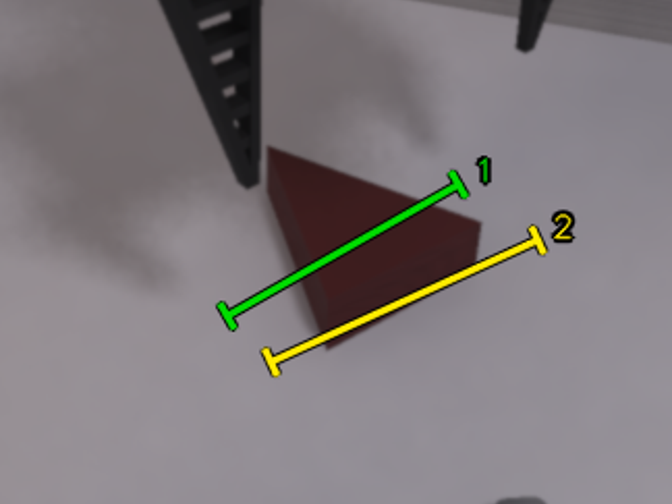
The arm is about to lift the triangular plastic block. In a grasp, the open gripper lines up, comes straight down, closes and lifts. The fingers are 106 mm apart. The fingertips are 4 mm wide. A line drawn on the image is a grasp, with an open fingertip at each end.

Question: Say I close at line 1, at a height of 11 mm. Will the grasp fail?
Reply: No.
